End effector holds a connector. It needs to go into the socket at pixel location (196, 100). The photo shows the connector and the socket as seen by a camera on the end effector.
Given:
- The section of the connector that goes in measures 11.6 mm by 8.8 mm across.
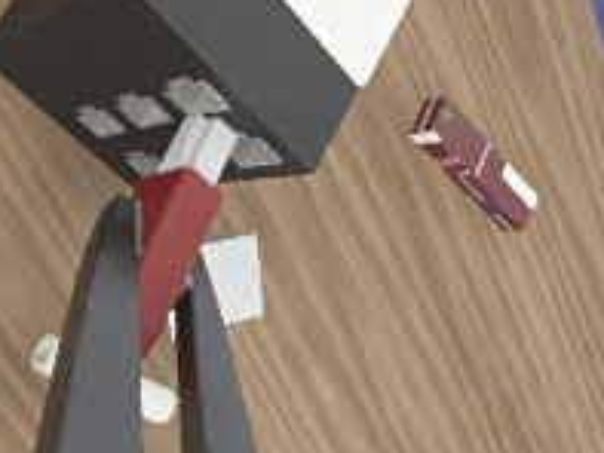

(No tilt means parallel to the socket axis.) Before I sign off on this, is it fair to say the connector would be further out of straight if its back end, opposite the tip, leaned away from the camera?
No
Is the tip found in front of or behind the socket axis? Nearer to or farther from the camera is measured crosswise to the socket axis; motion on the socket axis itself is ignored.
behind
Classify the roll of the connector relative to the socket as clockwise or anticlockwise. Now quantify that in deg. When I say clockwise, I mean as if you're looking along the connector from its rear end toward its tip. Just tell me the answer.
0°
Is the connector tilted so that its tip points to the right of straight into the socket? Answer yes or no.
no
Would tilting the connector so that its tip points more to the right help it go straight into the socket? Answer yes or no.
yes
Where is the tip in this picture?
(209, 131)
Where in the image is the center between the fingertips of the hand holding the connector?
(152, 225)
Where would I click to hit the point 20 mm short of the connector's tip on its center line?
(172, 206)
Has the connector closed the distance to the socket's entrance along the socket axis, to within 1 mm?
yes
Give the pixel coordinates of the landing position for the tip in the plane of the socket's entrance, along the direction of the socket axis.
(210, 128)
